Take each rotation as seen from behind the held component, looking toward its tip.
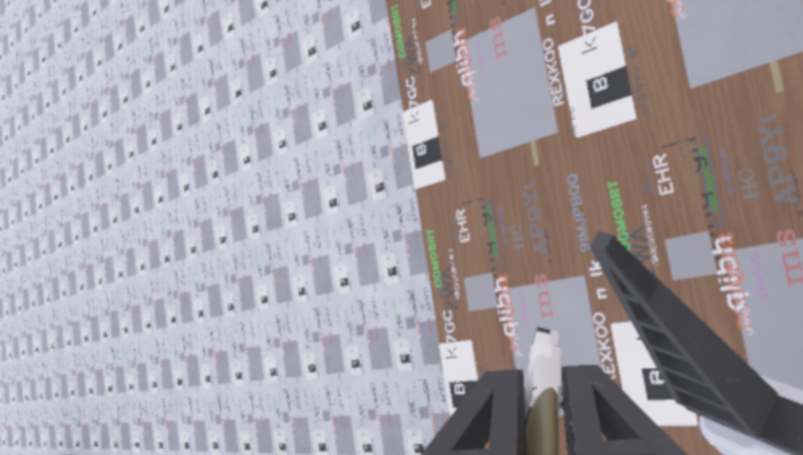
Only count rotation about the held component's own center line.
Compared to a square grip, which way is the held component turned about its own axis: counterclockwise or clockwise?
clockwise
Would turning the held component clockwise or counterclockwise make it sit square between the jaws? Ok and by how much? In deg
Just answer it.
17° counterclockwise
